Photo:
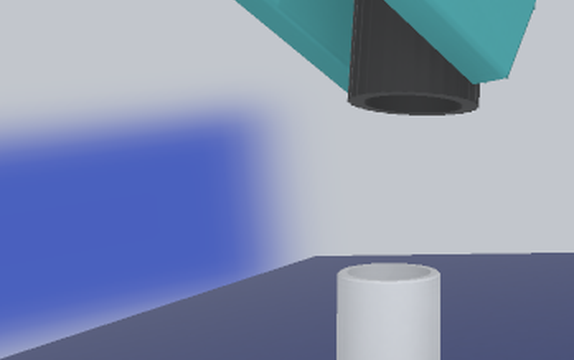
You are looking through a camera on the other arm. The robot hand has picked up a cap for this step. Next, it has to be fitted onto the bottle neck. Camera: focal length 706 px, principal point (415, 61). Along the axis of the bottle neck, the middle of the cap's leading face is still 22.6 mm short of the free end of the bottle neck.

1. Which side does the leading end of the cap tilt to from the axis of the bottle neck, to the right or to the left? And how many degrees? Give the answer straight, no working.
2° left
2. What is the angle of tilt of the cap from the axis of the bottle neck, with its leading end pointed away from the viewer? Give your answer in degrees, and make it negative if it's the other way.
-7
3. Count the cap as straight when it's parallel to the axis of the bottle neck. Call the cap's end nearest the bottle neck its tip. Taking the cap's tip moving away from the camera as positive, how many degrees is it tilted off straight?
-7°
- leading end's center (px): (413, 104)
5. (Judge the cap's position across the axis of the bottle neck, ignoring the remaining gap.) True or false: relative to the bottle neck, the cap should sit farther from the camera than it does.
False
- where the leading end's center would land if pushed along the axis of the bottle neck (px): (412, 257)
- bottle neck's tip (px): (389, 271)
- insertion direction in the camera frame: [0.00, 0.99, -0.11]
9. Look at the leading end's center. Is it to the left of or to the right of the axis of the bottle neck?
right
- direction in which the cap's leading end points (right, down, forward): [-0.04, 0.97, -0.24]
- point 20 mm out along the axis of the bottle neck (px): (390, 119)
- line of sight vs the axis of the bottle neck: 80°
